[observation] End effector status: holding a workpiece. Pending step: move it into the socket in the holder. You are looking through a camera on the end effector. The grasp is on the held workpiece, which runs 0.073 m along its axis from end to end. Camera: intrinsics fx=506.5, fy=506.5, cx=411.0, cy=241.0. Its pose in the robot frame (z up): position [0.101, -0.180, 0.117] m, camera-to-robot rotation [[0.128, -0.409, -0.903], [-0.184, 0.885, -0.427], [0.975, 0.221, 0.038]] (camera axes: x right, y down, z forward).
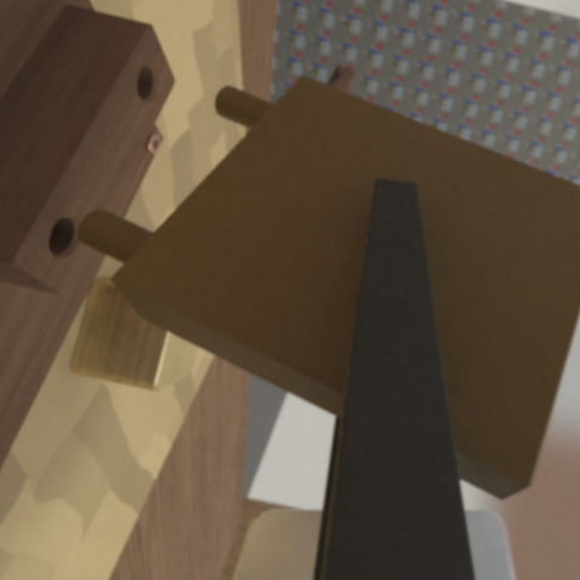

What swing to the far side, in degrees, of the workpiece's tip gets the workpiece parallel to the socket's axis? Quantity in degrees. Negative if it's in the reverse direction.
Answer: -11
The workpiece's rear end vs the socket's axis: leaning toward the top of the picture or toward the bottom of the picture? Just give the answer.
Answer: down
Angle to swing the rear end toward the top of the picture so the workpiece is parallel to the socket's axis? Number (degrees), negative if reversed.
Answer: 10
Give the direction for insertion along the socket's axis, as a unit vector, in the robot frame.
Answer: [0.00, 0.00, -1.00]
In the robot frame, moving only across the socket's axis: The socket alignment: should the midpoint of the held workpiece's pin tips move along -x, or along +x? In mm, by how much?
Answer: -x, 3.2 mm
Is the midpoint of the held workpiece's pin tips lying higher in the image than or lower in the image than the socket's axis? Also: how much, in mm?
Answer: higher, 1.8 mm
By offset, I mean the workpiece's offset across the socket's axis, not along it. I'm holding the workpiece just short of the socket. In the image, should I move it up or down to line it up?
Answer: down
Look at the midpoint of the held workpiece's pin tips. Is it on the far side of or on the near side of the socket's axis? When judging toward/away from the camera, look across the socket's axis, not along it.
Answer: near side
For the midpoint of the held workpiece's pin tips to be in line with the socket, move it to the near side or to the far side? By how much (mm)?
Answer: far side, 2.7 mm
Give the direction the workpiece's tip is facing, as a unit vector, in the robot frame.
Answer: [-0.09, -0.25, -0.97]
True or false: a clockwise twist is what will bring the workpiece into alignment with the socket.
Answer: False
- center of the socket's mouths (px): (110, 154)
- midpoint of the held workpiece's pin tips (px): (164, 156)
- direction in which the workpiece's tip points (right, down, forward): [-0.91, -0.40, 0.15]
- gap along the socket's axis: 10.6 mm
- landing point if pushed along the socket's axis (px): (103, 142)
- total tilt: 15 degrees
